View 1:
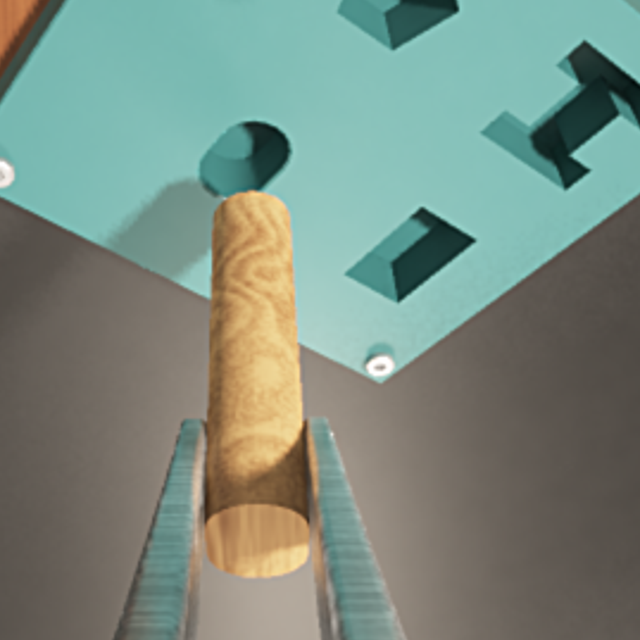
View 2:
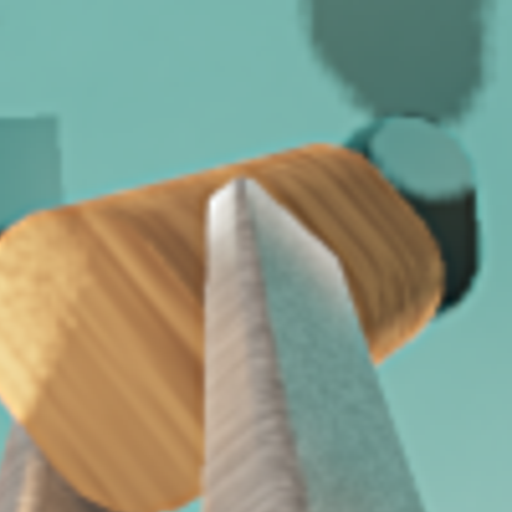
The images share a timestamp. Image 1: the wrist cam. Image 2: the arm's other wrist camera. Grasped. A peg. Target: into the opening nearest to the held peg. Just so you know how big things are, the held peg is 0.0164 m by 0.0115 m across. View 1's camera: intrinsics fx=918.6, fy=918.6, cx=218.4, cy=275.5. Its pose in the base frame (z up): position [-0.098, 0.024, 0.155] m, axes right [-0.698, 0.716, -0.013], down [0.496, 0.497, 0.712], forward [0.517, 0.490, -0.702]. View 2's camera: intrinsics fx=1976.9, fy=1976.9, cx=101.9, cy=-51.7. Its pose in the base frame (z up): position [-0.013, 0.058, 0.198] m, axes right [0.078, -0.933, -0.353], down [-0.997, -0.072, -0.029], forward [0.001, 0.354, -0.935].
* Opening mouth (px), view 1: [243, 162]
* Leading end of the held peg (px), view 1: [251, 233]
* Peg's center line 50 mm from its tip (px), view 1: [256, 538]
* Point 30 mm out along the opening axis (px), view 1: [245, 297]
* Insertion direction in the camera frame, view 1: [0.01, -0.71, 0.70]
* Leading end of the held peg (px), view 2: [344, 246]
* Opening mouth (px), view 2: [404, 218]
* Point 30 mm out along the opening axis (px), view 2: [311, 262]
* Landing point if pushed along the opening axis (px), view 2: [392, 223]
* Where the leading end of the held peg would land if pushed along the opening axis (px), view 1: [250, 163]
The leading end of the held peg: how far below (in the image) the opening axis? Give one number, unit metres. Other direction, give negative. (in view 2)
0.000
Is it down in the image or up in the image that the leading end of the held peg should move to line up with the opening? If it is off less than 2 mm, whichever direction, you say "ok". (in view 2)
ok
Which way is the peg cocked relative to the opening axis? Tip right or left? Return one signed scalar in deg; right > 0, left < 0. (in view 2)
0
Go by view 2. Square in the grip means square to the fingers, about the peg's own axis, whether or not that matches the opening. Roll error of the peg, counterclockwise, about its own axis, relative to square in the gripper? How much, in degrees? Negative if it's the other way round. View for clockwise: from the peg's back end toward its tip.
0
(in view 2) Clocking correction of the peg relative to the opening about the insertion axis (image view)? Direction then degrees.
CW 37 deg
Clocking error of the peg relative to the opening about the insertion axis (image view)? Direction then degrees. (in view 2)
CCW 37 deg
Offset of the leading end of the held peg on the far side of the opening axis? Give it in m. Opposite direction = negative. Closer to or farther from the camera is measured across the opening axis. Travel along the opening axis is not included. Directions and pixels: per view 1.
0.000
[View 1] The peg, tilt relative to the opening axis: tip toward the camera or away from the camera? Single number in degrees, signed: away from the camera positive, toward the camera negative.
0
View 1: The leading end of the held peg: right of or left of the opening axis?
Right
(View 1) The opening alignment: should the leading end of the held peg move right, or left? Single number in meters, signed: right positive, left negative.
-0.001
